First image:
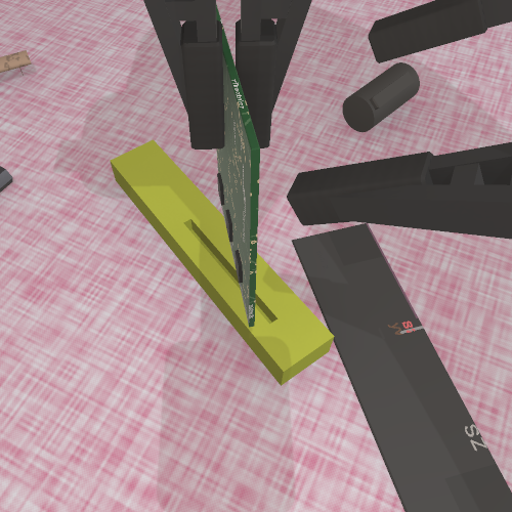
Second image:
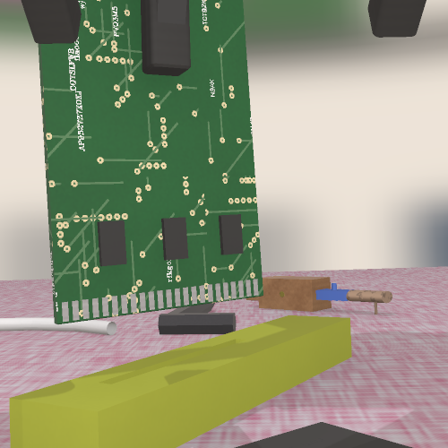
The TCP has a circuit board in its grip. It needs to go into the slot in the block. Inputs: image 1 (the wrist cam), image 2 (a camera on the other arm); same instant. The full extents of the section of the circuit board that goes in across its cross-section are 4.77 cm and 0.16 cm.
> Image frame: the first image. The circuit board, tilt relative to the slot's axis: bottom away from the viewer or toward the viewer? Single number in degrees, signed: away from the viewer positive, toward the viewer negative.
2
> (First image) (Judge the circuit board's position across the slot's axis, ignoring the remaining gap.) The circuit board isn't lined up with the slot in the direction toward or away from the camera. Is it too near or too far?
Too near
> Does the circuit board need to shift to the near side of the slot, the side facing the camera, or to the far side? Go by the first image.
far
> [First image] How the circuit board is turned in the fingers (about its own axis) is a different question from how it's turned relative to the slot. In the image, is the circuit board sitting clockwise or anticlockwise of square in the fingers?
anticlockwise
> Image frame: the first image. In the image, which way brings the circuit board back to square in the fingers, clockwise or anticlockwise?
clockwise
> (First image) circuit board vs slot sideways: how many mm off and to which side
2.7 mm, right
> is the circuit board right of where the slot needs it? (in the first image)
yes
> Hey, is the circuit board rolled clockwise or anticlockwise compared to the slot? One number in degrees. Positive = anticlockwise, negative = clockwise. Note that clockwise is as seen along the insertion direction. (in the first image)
-25
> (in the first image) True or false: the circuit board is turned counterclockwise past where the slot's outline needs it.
False
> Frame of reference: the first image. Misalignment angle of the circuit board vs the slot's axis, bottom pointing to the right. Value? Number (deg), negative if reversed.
1
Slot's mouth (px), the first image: (227, 267)
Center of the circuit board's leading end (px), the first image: (235, 258)
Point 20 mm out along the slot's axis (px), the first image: (226, 230)
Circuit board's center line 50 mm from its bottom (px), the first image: (232, 135)
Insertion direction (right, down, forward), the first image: [0.03, 0.54, 0.84]
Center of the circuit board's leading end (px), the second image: (168, 308)
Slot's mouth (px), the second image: (183, 358)
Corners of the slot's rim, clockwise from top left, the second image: (97, 382), (235, 338), (246, 339), (111, 384)
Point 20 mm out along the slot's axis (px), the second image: (179, 262)
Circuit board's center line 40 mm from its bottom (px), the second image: (156, 115)
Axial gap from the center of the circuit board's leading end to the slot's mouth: 10.9 mm
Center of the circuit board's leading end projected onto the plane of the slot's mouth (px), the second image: (170, 362)
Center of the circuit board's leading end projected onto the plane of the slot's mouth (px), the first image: (236, 277)
